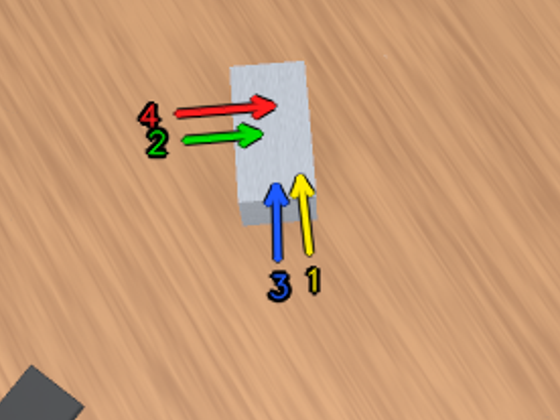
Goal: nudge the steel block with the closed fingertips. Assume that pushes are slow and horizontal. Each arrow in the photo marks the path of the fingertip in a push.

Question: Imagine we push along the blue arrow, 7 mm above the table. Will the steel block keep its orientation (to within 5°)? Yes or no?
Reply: Yes
